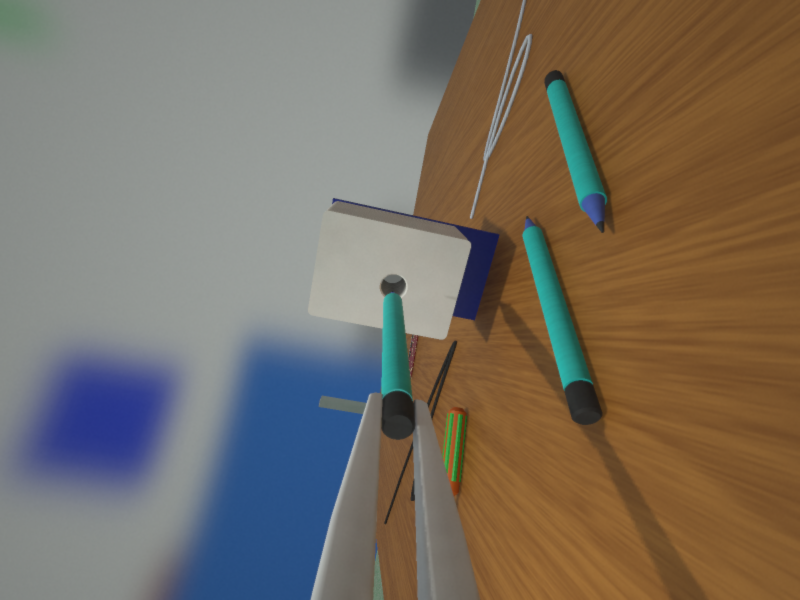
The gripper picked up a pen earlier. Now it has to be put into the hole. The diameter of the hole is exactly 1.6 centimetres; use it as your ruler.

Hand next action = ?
It's lined up and straight, so slide it straight in.

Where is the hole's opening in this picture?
(393, 286)

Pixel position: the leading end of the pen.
(392, 291)

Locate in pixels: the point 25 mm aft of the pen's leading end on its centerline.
(392, 305)

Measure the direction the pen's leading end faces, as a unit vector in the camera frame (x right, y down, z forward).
[-0.04, -0.33, 0.94]

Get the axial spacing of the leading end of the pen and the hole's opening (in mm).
12

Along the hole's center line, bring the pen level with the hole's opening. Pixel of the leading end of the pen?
(392, 286)

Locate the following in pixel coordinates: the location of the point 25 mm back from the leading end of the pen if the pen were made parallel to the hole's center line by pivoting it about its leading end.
(393, 305)

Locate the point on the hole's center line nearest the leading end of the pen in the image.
(394, 292)
